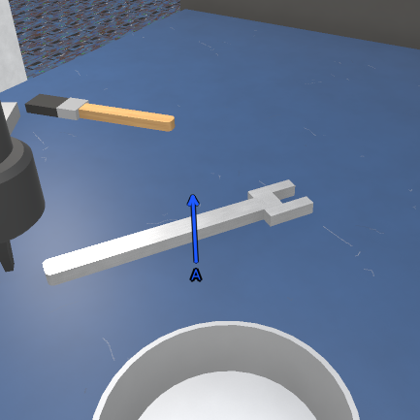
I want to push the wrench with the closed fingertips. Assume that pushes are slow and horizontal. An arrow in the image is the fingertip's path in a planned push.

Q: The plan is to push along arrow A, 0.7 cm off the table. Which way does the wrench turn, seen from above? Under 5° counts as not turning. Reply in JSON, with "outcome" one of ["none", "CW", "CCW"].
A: {"outcome": "CW"}
